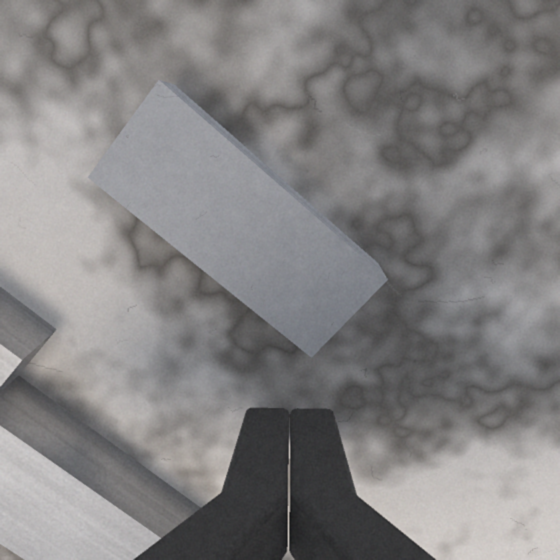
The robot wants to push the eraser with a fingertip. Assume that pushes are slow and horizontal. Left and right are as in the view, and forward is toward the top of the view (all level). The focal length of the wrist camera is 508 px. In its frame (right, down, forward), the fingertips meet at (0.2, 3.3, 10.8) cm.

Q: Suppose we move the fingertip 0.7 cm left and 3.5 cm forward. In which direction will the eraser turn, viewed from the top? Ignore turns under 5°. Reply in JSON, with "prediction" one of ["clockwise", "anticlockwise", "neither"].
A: {"prediction": "anticlockwise"}

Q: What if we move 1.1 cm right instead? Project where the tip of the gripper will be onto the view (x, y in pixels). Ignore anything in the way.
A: (343, 437)
